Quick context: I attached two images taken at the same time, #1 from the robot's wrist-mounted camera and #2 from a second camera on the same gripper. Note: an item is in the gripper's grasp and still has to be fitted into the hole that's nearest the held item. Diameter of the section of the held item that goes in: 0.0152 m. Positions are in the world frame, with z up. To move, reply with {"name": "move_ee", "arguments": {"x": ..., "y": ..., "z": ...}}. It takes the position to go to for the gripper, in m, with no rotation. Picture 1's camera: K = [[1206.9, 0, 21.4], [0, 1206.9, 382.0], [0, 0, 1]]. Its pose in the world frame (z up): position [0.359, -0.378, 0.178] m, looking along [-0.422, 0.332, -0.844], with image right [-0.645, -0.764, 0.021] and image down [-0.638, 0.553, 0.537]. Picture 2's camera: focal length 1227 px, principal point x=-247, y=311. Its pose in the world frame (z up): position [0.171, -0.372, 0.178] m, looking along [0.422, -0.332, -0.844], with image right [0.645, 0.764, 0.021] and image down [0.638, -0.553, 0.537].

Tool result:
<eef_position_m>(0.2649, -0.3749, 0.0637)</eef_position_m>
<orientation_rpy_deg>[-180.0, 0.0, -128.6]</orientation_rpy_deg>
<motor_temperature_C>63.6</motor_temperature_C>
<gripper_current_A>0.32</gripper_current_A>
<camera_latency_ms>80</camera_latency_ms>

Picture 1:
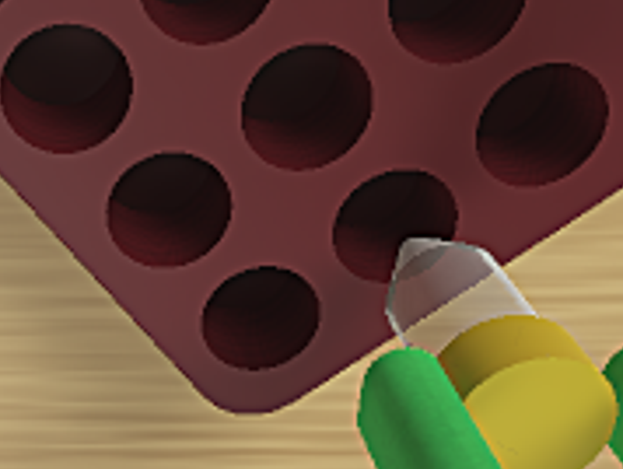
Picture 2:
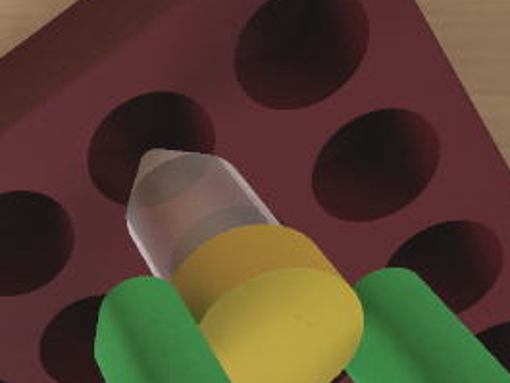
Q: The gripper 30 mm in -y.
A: {"name": "move_ee", "arguments": {"x": 0.2649, "y": -0.4049, "z": 0.0637}}
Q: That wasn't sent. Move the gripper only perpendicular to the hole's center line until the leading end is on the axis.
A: {"name": "move_ee", "arguments": {"x": 0.2664, "y": -0.3745, "z": 0.0637}}
